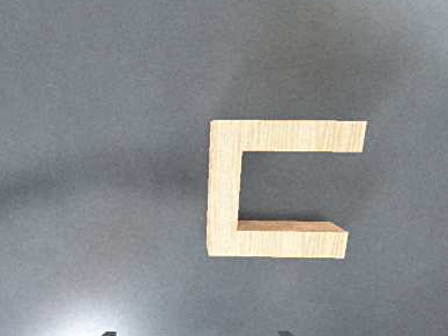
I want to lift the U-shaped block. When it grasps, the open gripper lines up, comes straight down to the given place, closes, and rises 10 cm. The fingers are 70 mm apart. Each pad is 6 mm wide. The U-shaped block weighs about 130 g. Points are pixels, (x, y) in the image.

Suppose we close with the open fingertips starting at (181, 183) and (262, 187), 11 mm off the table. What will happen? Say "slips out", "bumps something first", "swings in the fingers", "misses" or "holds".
holds
